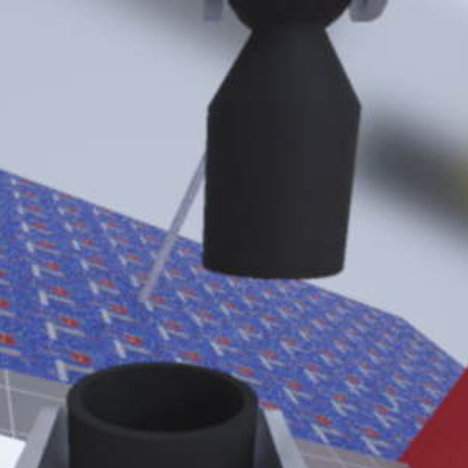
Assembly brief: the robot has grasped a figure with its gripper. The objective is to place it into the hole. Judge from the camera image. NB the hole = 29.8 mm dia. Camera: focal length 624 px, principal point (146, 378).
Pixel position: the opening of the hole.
(162, 395)

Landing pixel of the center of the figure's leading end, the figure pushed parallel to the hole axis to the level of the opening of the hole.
(262, 369)

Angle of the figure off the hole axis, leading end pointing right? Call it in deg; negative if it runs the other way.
1

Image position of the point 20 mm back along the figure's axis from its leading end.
(279, 155)

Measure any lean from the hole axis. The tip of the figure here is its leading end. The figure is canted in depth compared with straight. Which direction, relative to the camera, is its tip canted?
Toward the camera

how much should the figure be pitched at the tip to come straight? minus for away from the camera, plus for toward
-3°

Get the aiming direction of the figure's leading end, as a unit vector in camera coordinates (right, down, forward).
[-0.01, 0.94, 0.33]

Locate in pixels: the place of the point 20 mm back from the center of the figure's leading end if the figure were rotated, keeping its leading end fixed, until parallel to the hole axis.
(281, 155)

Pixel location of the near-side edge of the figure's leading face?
(276, 279)

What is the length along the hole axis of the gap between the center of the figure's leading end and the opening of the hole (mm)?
20.7 mm

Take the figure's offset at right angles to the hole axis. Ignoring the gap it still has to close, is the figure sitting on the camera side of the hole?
No

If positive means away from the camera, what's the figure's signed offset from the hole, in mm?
+15.9 mm

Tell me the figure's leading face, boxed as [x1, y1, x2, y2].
[204, 257, 340, 280]

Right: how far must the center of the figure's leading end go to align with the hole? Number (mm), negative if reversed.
-18.7

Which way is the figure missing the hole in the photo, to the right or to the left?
It's missing it to the right.

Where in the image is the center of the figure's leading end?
(271, 267)
